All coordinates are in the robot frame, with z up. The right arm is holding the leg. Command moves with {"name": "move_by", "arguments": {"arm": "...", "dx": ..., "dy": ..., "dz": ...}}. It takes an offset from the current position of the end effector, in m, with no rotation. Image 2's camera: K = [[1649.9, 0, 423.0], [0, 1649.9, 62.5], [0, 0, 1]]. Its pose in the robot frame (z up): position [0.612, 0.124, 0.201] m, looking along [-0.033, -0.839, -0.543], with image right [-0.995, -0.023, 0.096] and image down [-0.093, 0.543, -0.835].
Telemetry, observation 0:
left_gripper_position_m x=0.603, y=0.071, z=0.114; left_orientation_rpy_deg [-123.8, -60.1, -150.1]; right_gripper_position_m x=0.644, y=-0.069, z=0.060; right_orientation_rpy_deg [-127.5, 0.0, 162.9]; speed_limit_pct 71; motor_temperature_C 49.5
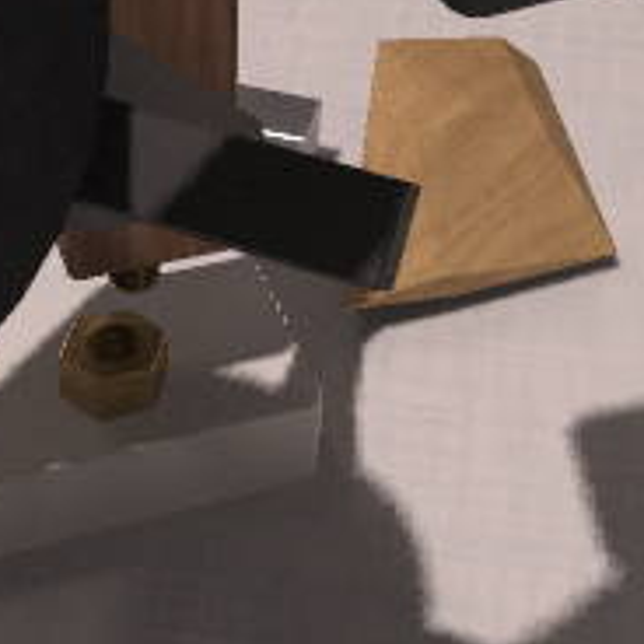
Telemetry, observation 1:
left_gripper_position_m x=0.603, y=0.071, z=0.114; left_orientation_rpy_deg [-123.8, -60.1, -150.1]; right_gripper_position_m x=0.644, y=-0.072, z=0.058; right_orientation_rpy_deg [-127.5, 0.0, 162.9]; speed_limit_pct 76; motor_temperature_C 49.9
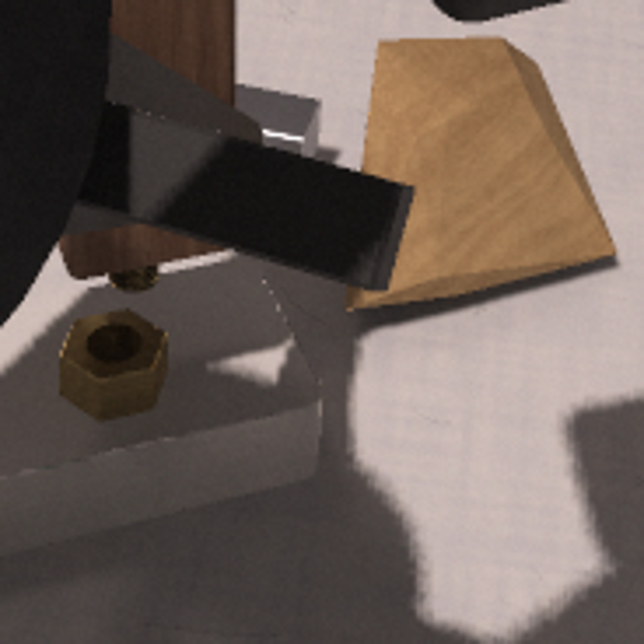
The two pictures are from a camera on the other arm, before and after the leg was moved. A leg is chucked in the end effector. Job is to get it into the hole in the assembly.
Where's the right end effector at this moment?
x=0.644, y=-0.072, z=0.058

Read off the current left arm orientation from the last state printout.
[-123.8, -60.1, -150.1]

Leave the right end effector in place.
{"name": "move_by", "arguments": {"arm": "right", "dx": 0.000, "dy": 0.000, "dz": 0.000}}
